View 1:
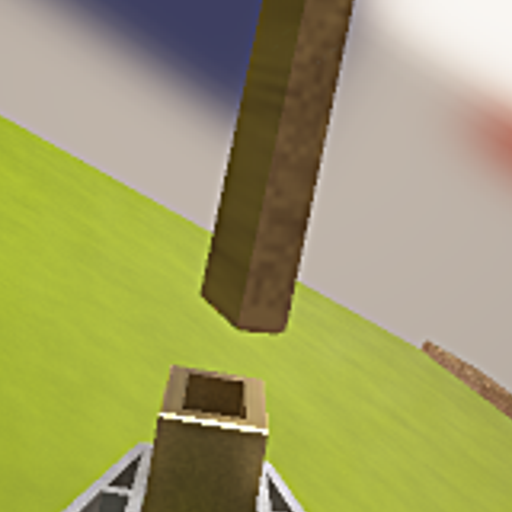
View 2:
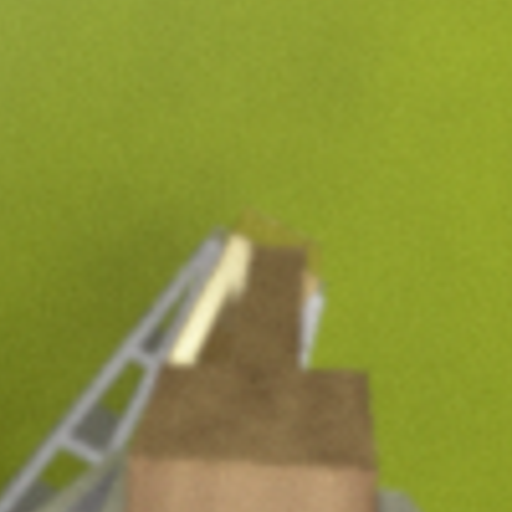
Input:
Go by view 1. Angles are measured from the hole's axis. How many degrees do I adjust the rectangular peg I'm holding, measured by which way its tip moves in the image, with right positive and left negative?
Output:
3°

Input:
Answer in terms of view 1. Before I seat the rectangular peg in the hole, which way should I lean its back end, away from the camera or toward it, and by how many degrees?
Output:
Away from the camera, by 2 degrees.

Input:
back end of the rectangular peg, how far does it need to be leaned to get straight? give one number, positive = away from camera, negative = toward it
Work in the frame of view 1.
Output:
+2°

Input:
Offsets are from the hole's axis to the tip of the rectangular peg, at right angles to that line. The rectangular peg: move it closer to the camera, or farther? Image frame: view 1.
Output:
Closer

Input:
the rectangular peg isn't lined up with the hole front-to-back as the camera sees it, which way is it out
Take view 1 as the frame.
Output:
back, away from the camera

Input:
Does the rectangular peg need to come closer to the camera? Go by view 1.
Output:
Yes.

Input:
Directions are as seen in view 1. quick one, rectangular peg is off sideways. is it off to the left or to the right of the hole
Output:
to the right
